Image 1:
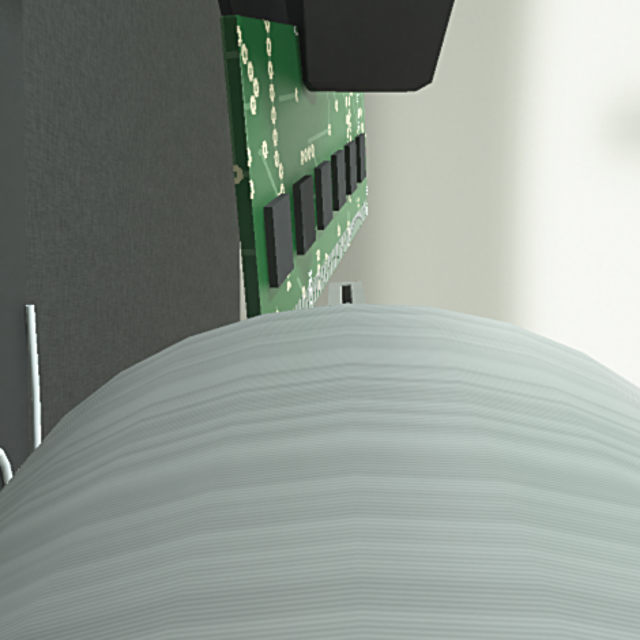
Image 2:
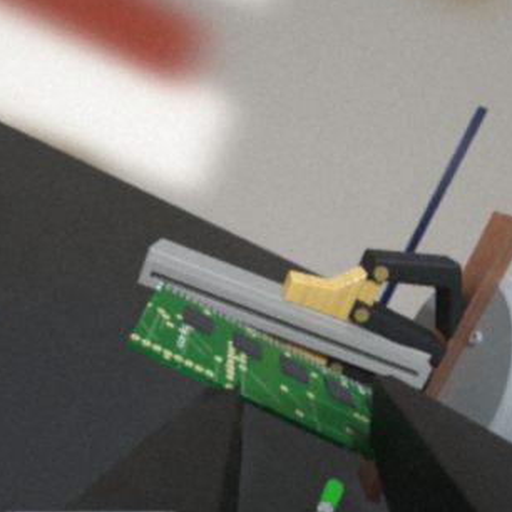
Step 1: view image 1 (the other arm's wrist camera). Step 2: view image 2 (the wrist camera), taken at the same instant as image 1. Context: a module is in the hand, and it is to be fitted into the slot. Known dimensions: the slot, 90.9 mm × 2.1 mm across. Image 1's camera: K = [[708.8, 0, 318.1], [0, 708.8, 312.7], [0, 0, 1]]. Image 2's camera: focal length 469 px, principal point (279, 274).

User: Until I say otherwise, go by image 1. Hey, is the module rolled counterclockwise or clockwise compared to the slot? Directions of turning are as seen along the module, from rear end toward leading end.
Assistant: clockwise
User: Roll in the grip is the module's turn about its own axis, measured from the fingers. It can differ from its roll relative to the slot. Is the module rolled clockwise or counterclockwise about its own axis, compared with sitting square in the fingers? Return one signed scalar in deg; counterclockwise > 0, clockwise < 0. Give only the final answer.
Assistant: -30
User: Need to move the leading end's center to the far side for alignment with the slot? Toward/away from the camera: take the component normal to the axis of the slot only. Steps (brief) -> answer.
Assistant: Image 1: leading end at (330, 270), slot at (348, 335)
Image 2: leading end at (300, 355), slot at (287, 326)
Let g be the gap along the axis, d the offset away from image 1's camera, and s the offset to the right in image 1
s ≈ -2.5 mm
In image 1 it looks 10.9 mm out along the axis: 0.96 g + 0.27 d = 10.9
In image 2 it looks 3.7 mm across the axis (right is positive): -0.93 d + 0.36 s = 3.7
Solving: g = 12.7 mm, d = -4.9 mm
Answer: yes
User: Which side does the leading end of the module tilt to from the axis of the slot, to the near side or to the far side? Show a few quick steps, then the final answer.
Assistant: If it were straight, the module would be seen about 80° from end-on
It's seen about 74° from end-on
Its rear end leans 80 - 74 = 6° to the near side, so its leading end points to the far side
Answer: far side
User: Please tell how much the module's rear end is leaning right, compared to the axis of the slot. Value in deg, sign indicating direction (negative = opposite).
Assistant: 0
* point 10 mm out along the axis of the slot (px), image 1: (345, 280)
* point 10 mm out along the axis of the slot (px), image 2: (287, 338)
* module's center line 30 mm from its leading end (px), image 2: (315, 415)
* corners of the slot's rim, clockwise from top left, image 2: (157, 273), (414, 371), (411, 376), (155, 279)
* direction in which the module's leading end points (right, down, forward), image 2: [-0.07, -0.29, 0.95]
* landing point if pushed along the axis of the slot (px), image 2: (299, 338)
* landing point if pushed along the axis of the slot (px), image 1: (333, 343)
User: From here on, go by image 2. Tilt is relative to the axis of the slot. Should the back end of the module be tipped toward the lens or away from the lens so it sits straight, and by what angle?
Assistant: Toward the lens, 2°
